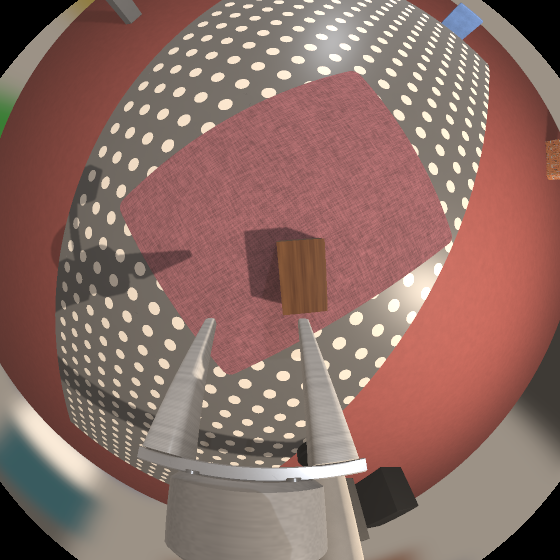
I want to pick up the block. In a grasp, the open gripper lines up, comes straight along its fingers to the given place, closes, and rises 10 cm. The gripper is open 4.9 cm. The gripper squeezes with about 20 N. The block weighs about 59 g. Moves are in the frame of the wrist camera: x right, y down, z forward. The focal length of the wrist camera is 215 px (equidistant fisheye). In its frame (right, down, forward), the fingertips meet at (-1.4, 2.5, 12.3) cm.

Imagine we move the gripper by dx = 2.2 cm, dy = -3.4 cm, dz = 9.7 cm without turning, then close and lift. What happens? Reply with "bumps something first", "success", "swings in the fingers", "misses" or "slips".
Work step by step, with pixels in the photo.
Open fingertips: (263, 271) and (311, 270)
Their height above the table: 0.5 cm
Way in: a finger hits the block at (319, 293).
Answer: bumps something first

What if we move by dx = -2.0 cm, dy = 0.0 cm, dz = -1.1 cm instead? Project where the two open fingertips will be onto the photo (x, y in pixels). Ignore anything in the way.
(178, 323) and (262, 326)

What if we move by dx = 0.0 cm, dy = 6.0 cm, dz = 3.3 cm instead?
(232, 385) and (293, 386)

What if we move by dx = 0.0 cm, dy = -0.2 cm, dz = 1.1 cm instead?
(220, 315) and (296, 316)

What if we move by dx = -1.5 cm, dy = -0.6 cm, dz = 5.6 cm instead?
(217, 302) and (274, 302)

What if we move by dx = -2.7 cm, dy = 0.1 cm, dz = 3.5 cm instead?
(196, 312) and (258, 313)

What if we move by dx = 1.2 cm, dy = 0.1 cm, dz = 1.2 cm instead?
(239, 320) and (314, 319)

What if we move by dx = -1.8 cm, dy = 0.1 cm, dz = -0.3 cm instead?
(187, 322) and (267, 324)

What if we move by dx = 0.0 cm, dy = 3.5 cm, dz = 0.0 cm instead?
(219, 375) and (297, 376)
